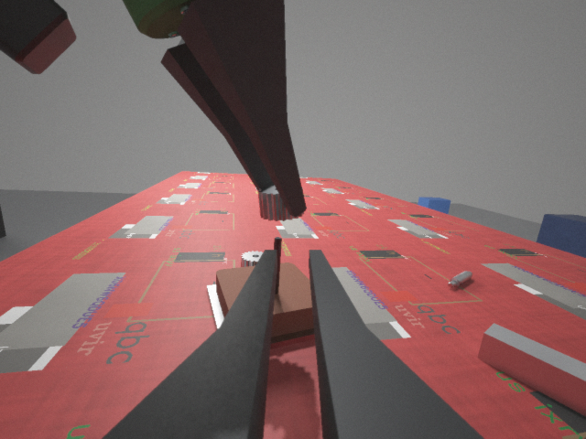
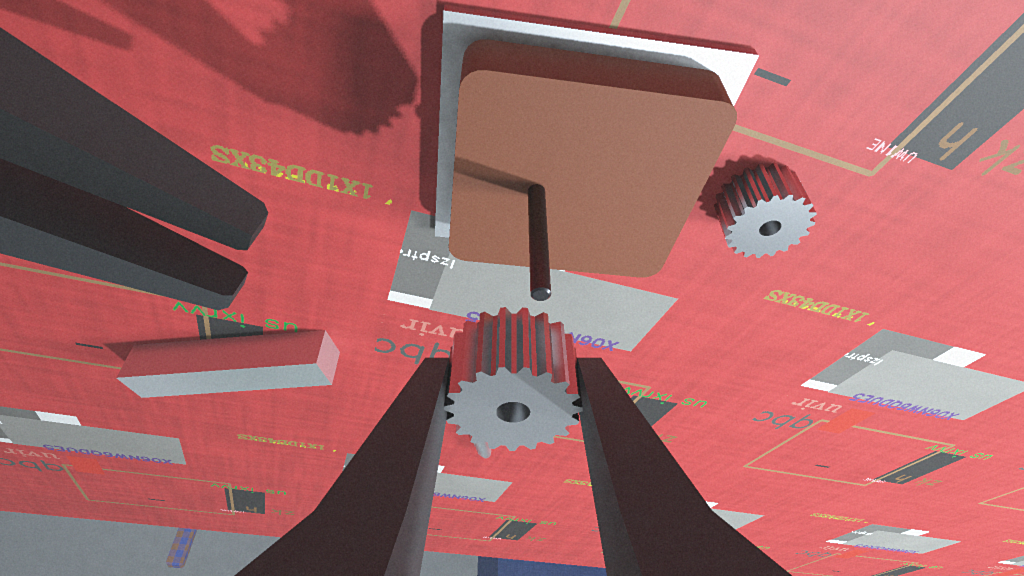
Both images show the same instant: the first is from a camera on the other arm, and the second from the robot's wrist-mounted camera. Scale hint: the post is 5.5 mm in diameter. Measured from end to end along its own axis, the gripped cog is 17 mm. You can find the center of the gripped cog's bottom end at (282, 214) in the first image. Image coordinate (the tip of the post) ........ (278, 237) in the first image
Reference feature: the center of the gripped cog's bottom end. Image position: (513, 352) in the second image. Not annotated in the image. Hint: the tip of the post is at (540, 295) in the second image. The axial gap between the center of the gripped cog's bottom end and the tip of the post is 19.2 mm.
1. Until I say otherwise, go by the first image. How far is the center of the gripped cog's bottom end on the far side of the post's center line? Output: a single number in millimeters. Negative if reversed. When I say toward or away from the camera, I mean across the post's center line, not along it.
-7.3
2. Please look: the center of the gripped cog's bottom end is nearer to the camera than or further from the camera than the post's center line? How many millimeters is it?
7.3 mm nearer
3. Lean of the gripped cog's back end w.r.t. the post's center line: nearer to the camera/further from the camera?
nearer
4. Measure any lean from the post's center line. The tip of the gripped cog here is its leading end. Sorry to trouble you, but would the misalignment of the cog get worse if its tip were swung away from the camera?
Yes
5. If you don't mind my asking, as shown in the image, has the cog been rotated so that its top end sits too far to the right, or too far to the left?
Its top end sits 7° too far to the left.
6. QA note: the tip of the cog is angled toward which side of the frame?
Right
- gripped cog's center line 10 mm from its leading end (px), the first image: (281, 199)
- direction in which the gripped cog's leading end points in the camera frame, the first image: [0.05, 0.95, 0.31]
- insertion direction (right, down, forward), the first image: [-0.07, 0.97, 0.24]
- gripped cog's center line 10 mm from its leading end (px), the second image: (513, 385)
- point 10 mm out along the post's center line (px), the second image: (542, 326)
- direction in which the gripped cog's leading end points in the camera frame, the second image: [0.00, -0.67, 0.74]
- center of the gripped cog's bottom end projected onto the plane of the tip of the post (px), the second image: (513, 291)
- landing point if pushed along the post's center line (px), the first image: (280, 241)
